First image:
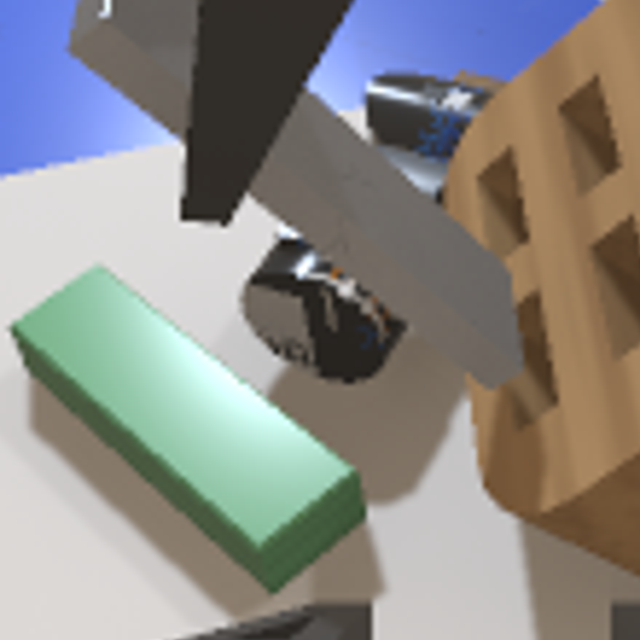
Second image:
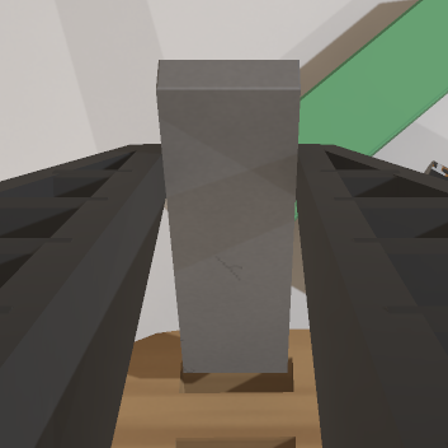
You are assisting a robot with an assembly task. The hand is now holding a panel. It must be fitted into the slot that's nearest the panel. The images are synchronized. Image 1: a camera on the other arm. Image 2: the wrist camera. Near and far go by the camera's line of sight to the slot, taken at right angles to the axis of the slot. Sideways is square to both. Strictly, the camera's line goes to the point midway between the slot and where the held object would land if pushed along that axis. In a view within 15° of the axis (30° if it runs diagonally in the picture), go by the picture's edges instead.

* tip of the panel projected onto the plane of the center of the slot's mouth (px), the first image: (537, 351)
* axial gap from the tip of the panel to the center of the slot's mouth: 6 mm
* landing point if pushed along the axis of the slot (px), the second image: (236, 383)
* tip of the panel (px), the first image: (500, 329)
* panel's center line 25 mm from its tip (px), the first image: (350, 200)
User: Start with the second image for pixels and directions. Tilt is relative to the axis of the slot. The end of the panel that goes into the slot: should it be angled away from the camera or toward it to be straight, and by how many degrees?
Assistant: Toward the camera, 9°
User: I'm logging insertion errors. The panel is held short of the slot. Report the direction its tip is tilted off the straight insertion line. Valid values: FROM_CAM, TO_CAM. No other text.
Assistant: FROM_CAM
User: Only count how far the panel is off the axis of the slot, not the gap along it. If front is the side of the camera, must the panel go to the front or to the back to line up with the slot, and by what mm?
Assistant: To the back, 2 mm.
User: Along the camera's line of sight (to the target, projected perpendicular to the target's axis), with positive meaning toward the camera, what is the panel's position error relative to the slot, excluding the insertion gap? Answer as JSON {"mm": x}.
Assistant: {"mm": 2}
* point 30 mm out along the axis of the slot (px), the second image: (230, 234)
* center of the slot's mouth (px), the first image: (526, 359)
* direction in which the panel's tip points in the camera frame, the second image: [0.00, 0.68, 0.73]
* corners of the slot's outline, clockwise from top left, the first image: (496, 319), (538, 286), (558, 403), (514, 436)
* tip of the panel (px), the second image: (235, 359)
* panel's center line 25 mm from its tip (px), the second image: (233, 262)
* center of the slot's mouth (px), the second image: (236, 374)
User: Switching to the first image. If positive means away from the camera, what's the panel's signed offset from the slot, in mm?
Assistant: -1 mm
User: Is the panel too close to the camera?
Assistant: Yes.
